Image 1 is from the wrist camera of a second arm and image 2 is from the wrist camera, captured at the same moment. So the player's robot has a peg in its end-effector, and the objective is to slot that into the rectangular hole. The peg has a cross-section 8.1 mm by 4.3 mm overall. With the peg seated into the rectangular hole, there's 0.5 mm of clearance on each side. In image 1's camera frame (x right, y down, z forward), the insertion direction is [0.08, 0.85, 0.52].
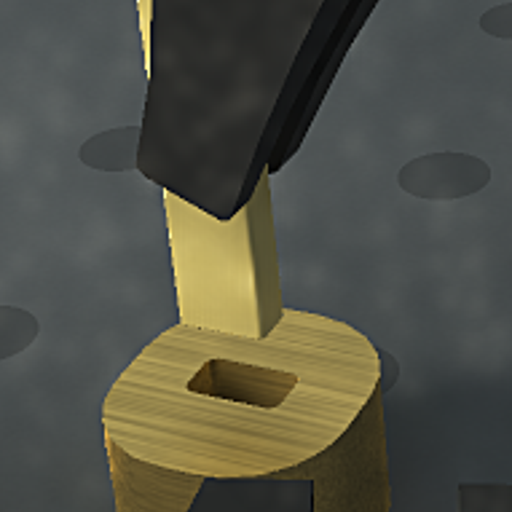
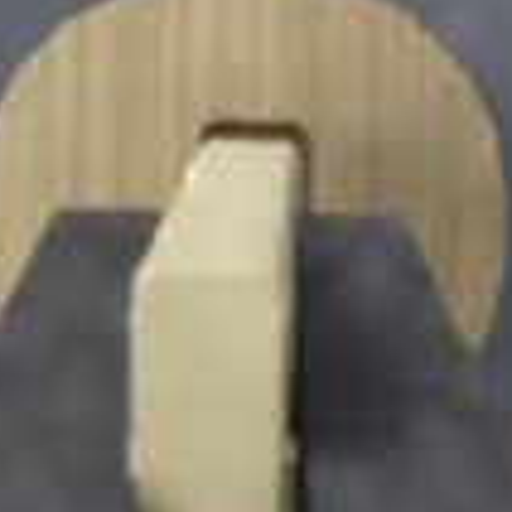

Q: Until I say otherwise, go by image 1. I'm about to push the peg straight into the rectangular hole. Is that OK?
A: Yes. It's lined up and straight, so slide it straight in.
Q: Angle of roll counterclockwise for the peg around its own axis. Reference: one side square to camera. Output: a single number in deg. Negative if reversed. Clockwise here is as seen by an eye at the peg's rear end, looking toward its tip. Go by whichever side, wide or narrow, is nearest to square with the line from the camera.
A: -31
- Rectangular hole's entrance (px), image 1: (242, 383)
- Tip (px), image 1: (232, 319)
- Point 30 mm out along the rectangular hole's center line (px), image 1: (205, 77)
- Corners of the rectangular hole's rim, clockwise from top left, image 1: (210, 356), (302, 375), (275, 410), (181, 390)
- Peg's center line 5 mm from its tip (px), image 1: (226, 270)
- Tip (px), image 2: (248, 234)
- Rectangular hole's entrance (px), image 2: (252, 217)
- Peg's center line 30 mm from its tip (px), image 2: (215, 381)
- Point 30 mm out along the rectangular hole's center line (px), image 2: (224, 345)
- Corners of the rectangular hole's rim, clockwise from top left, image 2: (197, 118), (312, 121), (308, 317), (193, 313)
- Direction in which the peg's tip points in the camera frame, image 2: [0.06, -0.02, 1.00]
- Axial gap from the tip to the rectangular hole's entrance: 6.6 mm
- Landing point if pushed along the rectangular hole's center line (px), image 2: (253, 213)
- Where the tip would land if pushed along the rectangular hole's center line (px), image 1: (240, 382)
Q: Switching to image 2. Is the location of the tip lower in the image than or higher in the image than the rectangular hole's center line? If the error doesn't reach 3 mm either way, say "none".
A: none
